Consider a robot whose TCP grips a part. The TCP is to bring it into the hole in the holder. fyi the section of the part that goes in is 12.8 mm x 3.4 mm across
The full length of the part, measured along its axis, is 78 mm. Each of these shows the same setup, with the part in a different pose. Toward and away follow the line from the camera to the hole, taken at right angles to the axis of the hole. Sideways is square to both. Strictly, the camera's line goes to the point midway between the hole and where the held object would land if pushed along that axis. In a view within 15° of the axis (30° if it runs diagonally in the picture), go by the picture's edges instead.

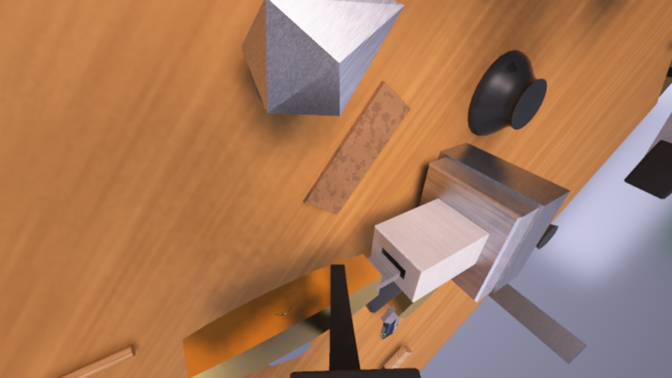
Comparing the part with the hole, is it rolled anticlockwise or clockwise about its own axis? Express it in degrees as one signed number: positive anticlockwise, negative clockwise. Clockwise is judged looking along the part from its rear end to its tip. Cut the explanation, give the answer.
0
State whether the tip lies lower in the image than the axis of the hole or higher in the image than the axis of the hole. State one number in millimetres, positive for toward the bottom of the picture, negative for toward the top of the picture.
0.0
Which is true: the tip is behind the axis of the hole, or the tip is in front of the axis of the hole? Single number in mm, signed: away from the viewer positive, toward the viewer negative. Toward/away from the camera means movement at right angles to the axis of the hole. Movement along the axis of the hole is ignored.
0.0
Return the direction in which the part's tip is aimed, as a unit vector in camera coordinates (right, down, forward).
[0.86, -0.28, 0.43]

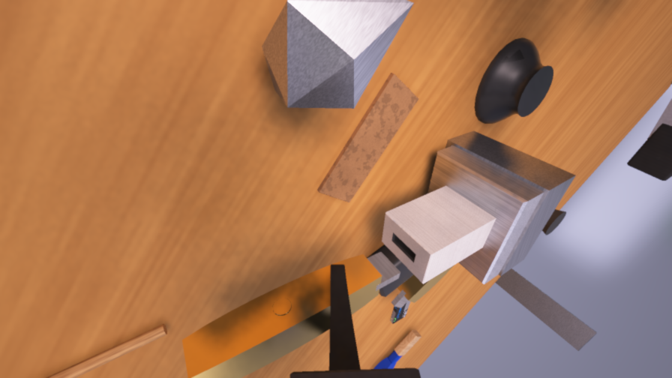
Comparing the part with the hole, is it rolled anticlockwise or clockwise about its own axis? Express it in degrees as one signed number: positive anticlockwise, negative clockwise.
0
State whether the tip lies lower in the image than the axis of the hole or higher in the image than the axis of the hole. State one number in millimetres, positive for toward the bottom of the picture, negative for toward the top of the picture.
3.7
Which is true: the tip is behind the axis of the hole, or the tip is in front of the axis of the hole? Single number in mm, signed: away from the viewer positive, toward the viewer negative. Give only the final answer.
-1.7
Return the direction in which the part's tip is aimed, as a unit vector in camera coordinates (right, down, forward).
[0.86, -0.28, 0.43]
